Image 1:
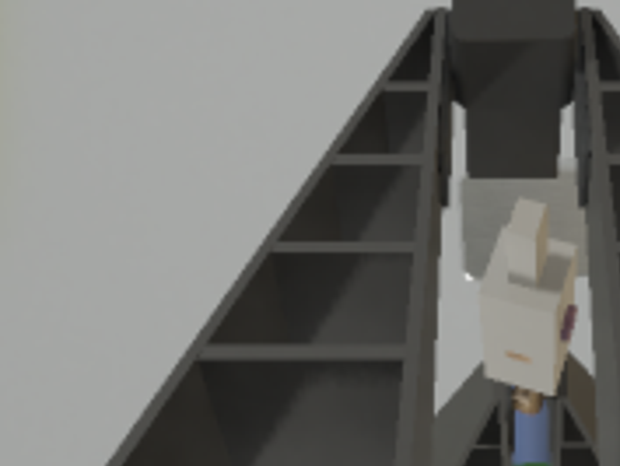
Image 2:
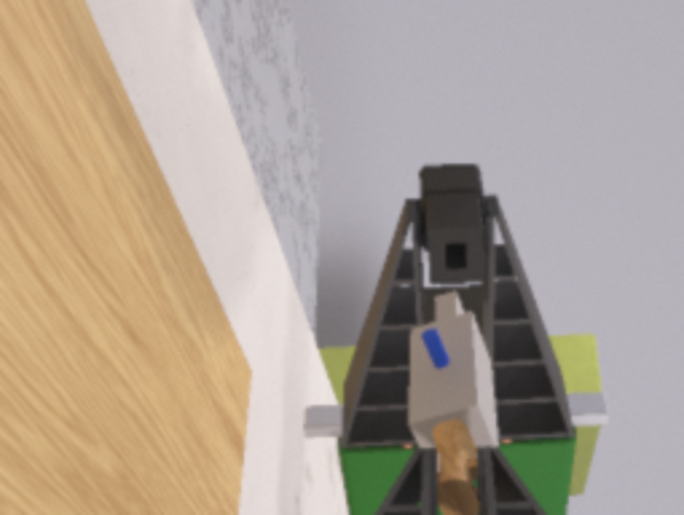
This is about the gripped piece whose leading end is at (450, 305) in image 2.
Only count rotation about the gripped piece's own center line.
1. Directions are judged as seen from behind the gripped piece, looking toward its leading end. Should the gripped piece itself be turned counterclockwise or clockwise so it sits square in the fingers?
clockwise
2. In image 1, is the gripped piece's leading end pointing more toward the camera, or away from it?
toward
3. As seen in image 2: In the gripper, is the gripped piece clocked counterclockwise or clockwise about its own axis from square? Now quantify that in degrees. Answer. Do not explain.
counterclockwise, 18°
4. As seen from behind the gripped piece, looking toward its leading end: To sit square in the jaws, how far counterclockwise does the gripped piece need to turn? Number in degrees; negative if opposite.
-18
